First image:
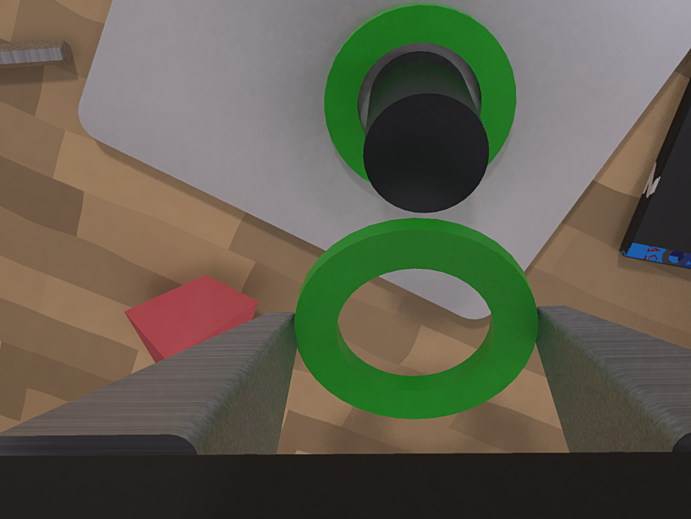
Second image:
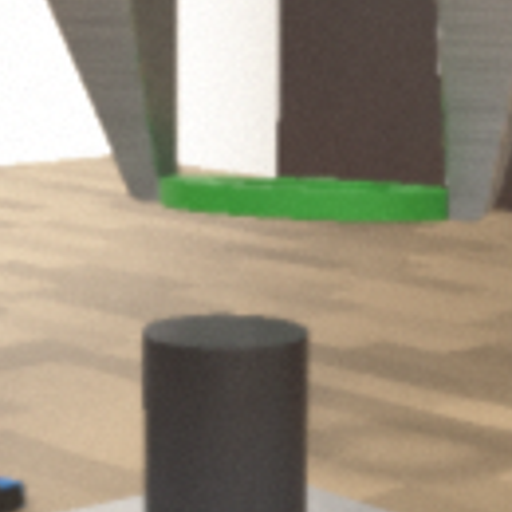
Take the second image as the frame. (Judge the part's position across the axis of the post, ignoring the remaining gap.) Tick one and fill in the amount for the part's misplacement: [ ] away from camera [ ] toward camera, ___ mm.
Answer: Away from camera, 27.3 mm
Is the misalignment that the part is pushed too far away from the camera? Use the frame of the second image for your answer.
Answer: Yes
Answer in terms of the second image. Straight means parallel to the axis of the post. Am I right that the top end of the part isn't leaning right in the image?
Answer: No
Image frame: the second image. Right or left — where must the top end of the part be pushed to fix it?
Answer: It must be pushed to the left.
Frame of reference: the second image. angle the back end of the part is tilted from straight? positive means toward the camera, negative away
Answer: -5°
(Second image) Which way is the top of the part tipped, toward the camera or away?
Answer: away
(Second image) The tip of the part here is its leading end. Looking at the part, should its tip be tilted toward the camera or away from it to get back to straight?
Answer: away
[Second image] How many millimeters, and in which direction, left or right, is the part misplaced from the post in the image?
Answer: 12.7 mm, right
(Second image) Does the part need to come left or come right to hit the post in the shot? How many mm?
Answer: Left, 12.7 mm
